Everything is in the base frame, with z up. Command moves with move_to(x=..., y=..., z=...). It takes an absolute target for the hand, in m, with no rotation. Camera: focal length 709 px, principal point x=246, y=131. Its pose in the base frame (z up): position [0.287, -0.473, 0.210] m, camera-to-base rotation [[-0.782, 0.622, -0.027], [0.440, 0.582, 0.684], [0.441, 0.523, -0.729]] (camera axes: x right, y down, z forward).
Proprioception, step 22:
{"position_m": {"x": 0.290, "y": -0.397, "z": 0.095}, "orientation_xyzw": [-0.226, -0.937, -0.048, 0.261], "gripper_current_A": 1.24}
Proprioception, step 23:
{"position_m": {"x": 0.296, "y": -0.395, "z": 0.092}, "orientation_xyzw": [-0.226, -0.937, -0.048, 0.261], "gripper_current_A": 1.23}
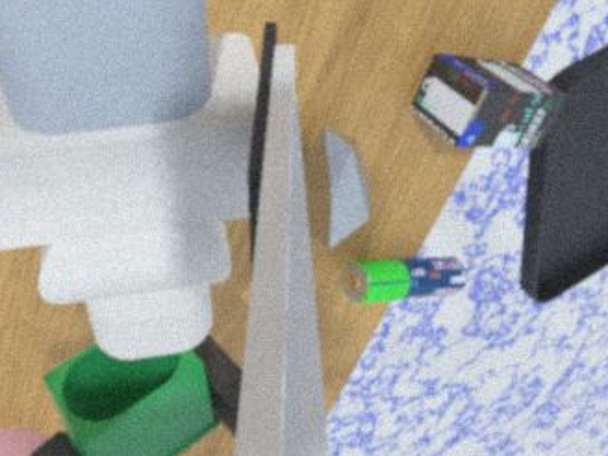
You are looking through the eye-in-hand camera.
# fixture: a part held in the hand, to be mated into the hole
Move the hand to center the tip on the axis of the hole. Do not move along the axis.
move_to(x=0.306, y=-0.400, z=0.088)

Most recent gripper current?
1.23 A

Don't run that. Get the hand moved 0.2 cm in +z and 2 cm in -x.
move_to(x=0.276, y=-0.395, z=0.094)
